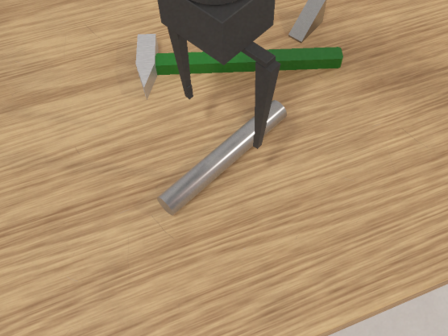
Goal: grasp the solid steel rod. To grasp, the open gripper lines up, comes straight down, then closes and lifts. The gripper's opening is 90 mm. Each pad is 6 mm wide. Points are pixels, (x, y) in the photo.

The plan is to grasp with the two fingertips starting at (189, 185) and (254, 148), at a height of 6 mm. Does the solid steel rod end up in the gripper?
No.
